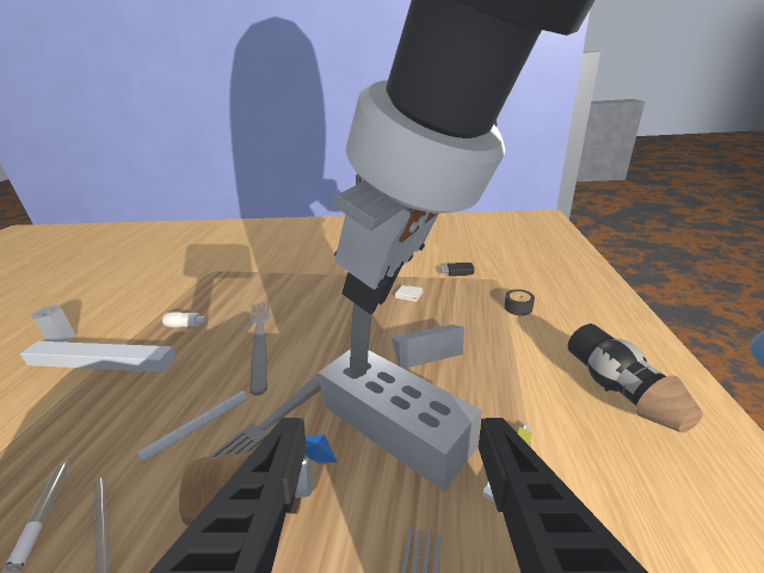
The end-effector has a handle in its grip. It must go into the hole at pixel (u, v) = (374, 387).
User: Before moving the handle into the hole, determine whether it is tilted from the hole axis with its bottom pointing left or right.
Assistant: Left
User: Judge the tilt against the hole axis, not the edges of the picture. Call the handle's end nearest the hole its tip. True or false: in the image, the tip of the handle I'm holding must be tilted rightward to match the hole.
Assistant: True
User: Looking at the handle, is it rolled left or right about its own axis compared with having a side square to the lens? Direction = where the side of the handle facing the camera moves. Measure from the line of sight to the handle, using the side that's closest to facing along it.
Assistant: Left
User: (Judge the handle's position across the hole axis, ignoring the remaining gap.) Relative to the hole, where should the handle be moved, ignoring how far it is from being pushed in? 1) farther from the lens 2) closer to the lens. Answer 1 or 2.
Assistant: 2
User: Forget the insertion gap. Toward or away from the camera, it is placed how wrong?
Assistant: Too far away from the camera
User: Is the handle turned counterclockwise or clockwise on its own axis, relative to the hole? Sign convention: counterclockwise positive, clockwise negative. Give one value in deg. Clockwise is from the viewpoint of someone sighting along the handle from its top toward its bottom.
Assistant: 9
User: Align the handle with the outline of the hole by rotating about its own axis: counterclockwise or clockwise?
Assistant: Clockwise
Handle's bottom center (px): [357, 373]
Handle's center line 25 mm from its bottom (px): [359, 347]
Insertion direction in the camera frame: [0.06, 0.86, 0.50]
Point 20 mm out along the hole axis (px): [372, 365]
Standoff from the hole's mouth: 1.9 mm
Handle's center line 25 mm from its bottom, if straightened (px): [354, 346]
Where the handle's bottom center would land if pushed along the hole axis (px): [358, 375]
